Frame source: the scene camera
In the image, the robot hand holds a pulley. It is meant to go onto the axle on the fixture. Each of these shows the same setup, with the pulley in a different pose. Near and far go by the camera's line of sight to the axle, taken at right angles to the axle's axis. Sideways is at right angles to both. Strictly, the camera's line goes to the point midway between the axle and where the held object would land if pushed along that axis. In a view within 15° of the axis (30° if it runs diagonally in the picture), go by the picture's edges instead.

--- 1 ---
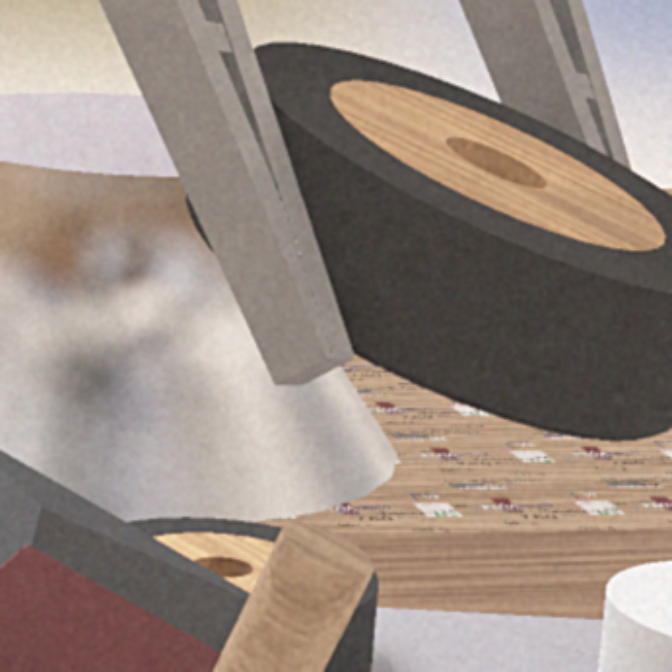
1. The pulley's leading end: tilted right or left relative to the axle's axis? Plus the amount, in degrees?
0°

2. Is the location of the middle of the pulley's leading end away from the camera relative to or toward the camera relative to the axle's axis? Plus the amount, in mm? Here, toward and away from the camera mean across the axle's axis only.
away, 1.0 mm

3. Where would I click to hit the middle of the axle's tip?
x=328, y=549

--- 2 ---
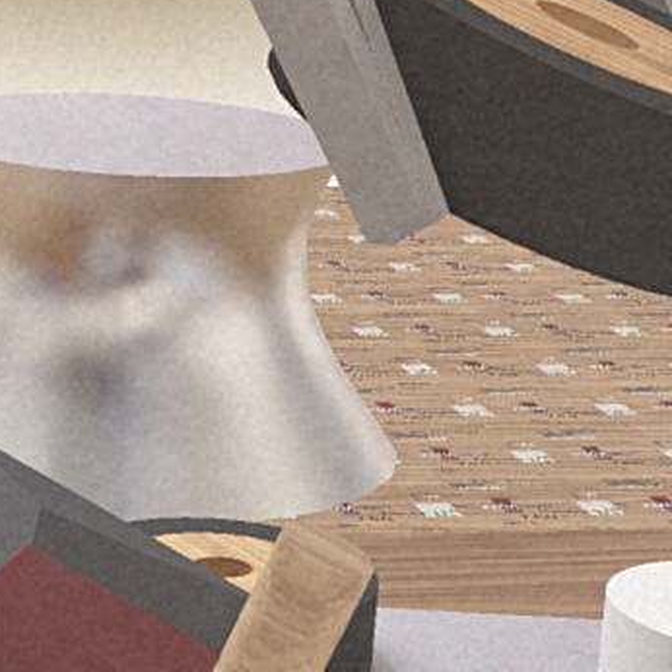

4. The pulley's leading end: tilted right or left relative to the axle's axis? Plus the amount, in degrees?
0°

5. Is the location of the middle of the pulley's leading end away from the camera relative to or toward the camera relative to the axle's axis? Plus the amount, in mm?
0.0 mm

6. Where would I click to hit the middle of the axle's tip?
x=328, y=549

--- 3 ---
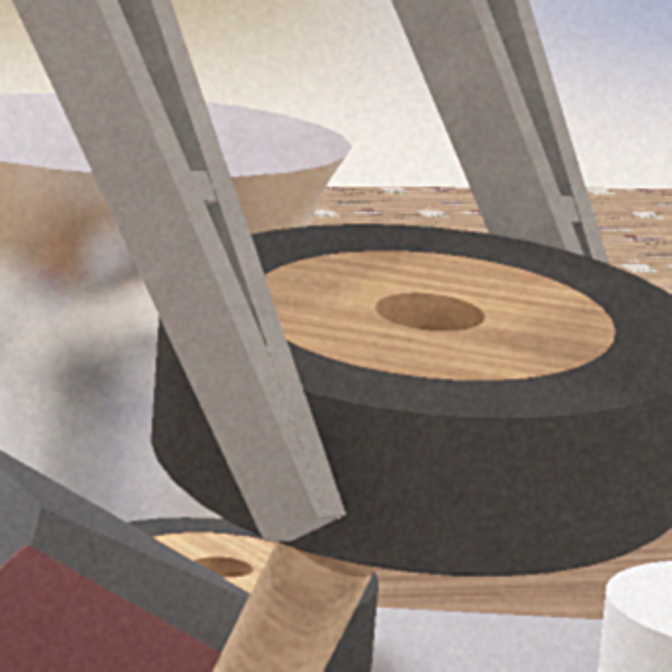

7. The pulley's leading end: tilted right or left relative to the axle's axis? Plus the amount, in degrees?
right, 19°

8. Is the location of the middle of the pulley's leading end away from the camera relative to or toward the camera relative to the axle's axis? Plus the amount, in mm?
toward, 2.3 mm

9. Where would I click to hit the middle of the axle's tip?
x=328, y=549

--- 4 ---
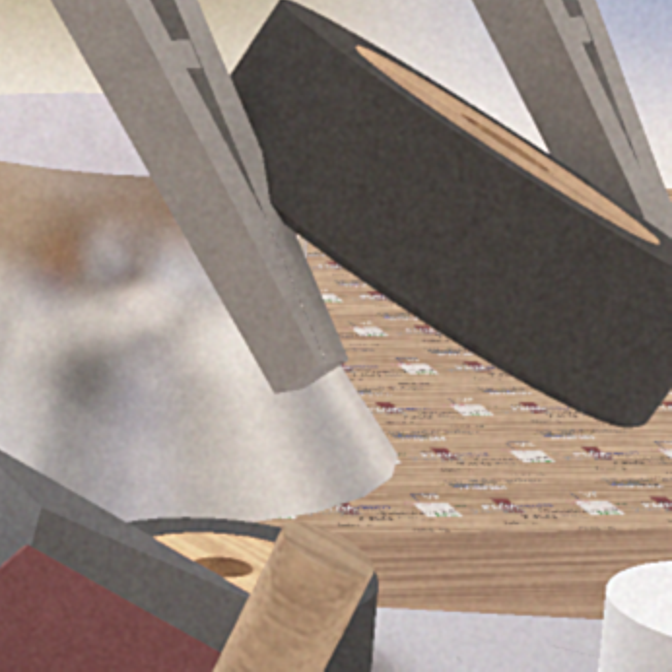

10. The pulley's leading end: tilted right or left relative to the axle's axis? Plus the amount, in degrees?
left, 9°

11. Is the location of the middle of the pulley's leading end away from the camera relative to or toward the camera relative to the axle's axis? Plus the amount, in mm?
away, 1.3 mm

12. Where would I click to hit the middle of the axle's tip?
x=328, y=549

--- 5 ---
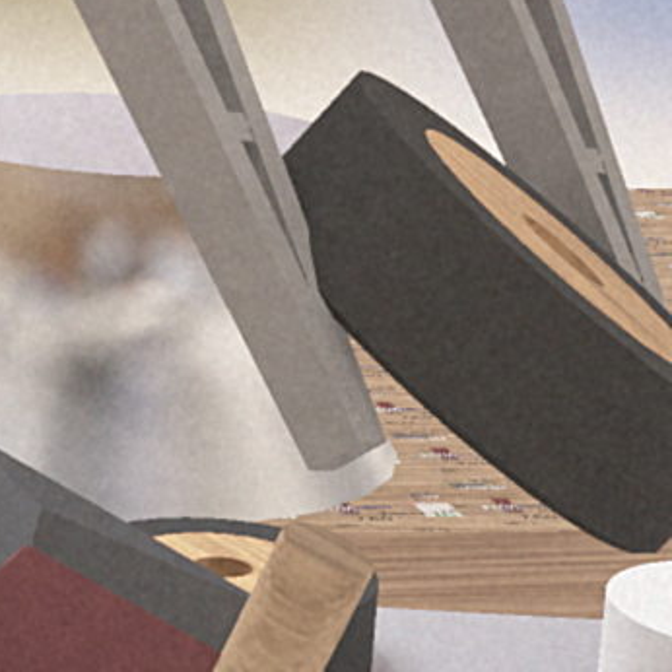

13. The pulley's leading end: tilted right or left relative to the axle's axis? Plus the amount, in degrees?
left, 17°

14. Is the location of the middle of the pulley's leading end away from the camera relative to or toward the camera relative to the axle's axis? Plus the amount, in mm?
toward, 0.6 mm

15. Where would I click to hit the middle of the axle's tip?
x=328, y=549

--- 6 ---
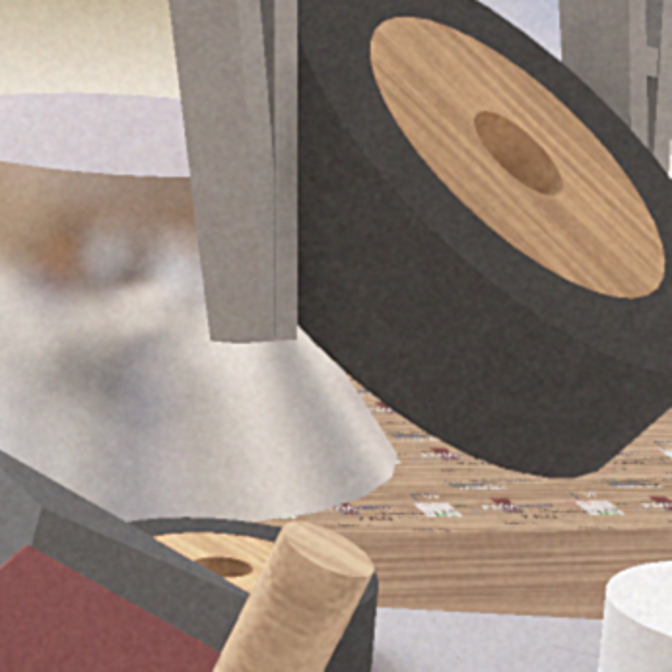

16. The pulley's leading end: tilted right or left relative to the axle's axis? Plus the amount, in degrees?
left, 18°

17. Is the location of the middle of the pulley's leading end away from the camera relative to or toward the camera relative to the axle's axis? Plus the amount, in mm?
toward, 7.5 mm

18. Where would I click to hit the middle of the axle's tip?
x=328, y=549

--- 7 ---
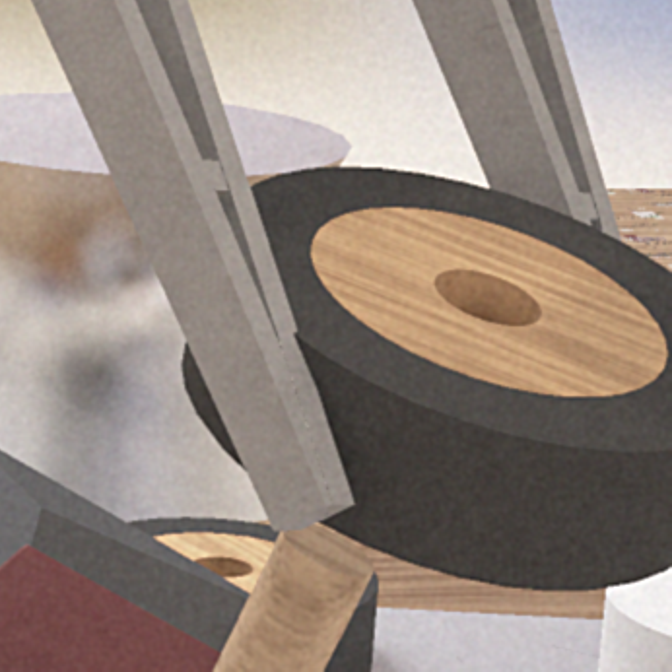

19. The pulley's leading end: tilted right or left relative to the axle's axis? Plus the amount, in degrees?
right, 6°

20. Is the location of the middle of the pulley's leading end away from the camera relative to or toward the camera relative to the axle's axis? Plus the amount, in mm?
toward, 2.5 mm

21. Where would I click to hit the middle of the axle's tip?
x=328, y=549
